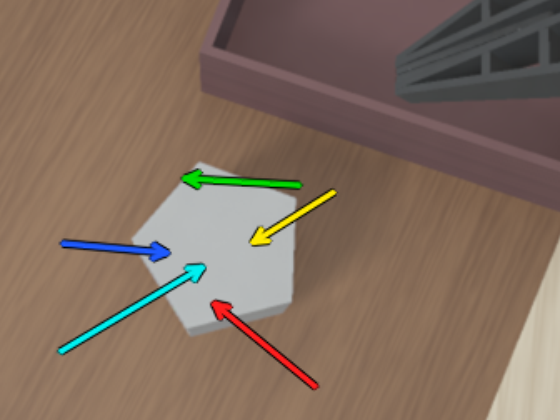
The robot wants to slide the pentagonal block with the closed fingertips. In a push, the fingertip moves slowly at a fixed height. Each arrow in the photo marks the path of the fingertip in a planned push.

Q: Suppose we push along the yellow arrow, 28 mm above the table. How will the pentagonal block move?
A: It slides along with almost no turn.
